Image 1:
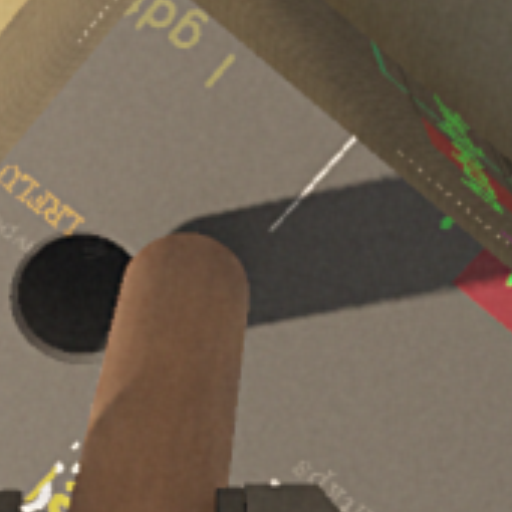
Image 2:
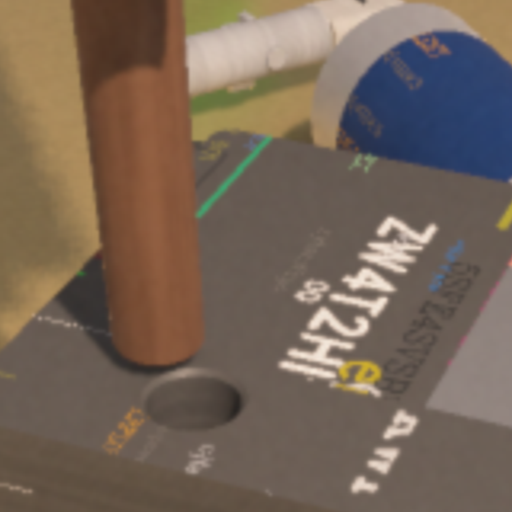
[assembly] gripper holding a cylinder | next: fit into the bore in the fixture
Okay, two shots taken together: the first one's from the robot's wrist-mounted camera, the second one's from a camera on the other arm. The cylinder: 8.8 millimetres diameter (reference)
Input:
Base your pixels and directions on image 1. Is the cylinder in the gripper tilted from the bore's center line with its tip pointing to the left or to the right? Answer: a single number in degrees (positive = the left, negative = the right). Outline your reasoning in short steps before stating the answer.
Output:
Tip at [185, 293]
30 mm back along its center line: [152, 479]
If it were straight, that would be at [201, 485]
The difference has a component of 48.3 px to the left
At about 17.33 px/mm, that's 48.3 / 17.33 = 2.8 mm
Its back end leans asin(2.8 / 30) = 5° that way, so its tip points to the right
Answer: -5
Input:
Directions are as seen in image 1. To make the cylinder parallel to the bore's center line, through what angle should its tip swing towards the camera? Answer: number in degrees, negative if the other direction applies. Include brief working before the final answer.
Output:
Tip at [185, 293]
30 mm back along its center line: [152, 479]
If it were straight, that would be at [201, 485]
The difference has a component of 6.5 px nearer to the camera
At about 15.58 px/mm, that's 6.5 / 15.58 = 0.4 mm
Its back end leans asin(0.4 / 30) = 1° that way, so its tip points further from the camera
Answer: 1
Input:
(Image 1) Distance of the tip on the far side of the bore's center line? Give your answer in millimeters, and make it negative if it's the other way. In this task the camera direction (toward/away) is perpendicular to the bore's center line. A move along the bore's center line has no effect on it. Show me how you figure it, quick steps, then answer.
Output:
Image 1: tip at [185, 293], bore at [82, 297]
Image 2: tip at [158, 335], bore at [193, 398]
Let g be the gap along the axis, d the offset away from image 1's camera, and s the offset to the right in image 1
s ≈ 7.2 mm
In image 1 it looks -0.4 mm out along the axis: 0.37 g + 0.93 d - 0.06 s = -0.4
In image 2 it looks 6.1 mm out along the axis: 0.82 g + 0.14 d + 0.55 s = 6.1
Solving: g = 2.8 mm, d = -1.1 mm
Answer: -1.1
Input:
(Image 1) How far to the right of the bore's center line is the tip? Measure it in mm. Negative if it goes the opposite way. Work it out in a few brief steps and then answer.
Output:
Tip at [185, 293], bore at [82, 297]
Gap along the axis ≈ 2.7 mm
Pushed straight in, it lands at [184, 279]
Its miss has a component of 102.9 px to the right
Scale that way ≈ 14.26 px/mm
Offset = 102.9 / 14.26 = 7.2 mm
Answer: 7.2
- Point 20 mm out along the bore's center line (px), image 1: [79, 415]
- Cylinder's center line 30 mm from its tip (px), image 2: [129, 25]
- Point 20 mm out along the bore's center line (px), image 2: [176, 198]
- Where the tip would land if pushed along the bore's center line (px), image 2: [160, 360]
